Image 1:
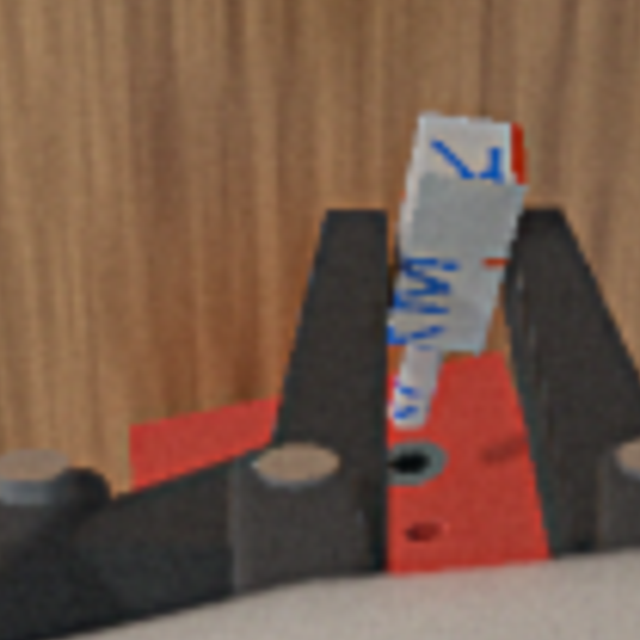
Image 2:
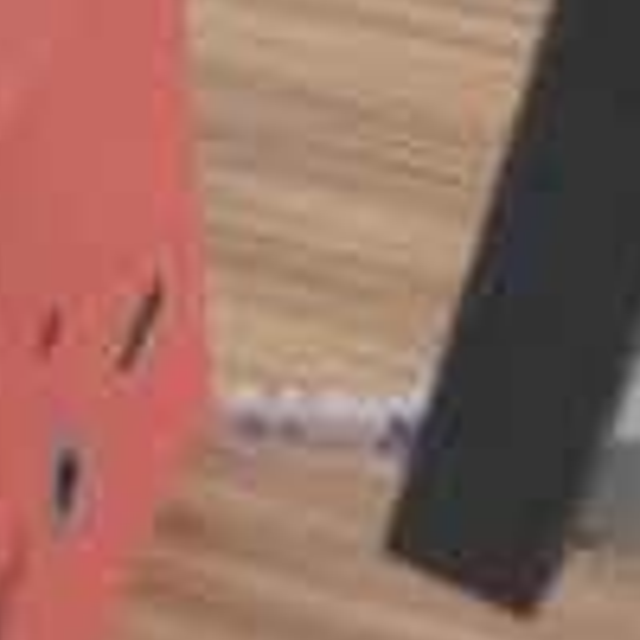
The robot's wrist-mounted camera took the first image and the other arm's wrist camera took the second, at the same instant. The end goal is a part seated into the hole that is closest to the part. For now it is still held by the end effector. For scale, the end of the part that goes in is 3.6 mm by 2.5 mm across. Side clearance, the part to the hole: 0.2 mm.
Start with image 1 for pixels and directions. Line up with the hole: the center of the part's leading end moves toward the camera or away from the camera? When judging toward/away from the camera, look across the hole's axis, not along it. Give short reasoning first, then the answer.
Image 1: tip at (407, 420), hole at (426, 529)
Image 2: tip at (233, 412), hole at (50, 339)
Let g be the gap along the axis, d the offset away from image 1's camera, and s the offset to the right in image 1
s ≈ 0.1 mm
In image 1 it looks 10.5 mm out along the axis: 0.77 g + 0.64 d = 10.5
In image 2 it looks 2.5 mm across the axis (down is positive): 0.79 d + 0.62 s = 2.5
Solving: g = 11.1 mm, d = 3.1 mm
Final answer: Toward
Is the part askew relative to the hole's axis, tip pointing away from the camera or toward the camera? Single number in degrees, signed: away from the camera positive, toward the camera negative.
16
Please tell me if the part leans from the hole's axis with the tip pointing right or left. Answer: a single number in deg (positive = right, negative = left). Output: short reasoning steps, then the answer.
Tip at (407, 420)
30 mm back along its center line: (463, 190)
If it were straight, that would be at (356, 141)
The difference has a component of 94.6 px right
At about 11.88 px/mm, that's 94.6 / 11.88 = 8.0 mm
Its tail end leans asin(8.0 / 30) = 15° that way, so its tip points left
Final answer: -15
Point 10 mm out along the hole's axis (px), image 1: (411, 448)
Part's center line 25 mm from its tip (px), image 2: (607, 452)
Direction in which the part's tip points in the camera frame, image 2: [-0.81, -0.17, 0.56]
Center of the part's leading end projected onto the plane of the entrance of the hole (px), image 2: (53, 384)
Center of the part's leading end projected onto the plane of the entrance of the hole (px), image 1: (424, 509)
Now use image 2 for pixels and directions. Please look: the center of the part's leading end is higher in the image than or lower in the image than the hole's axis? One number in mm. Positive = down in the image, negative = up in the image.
2.5
